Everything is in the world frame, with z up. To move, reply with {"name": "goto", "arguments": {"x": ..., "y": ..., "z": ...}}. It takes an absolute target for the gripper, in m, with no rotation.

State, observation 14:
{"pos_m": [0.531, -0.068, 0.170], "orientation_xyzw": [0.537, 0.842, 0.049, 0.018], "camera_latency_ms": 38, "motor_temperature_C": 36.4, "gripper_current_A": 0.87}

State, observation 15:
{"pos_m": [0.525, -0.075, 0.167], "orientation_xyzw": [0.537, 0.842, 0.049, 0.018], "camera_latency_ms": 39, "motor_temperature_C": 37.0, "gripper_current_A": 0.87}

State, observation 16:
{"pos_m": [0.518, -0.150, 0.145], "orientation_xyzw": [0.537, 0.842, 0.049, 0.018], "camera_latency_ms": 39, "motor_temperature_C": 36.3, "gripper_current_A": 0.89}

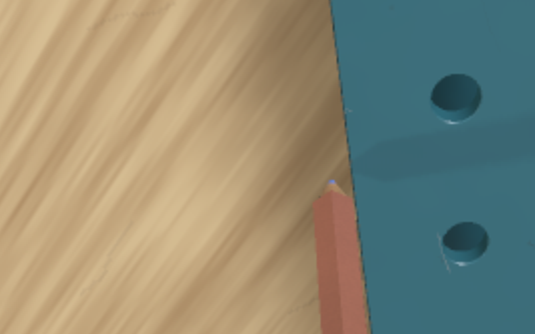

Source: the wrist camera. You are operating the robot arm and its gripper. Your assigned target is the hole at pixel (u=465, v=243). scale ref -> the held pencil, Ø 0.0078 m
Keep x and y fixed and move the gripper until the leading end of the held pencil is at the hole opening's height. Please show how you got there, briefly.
Now at [0.518, -0.150, 0.145]
Move by [0.000, 0.000, -0.004]
x: 0.518 + 0.000 = 0.518
y: -0.150 + 0.000 = -0.150
z: 0.145 - 0.004 = 0.141
=> {"name": "goto", "arguments": {"x": 0.518, "y": -0.150, "z": 0.141}}
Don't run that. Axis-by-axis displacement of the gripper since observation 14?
[-0.013, -0.082, -0.025]
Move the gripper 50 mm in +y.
{"name": "goto", "arguments": {"x": 0.518, "y": -0.100, "z": 0.145}}
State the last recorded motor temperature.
36.3 C
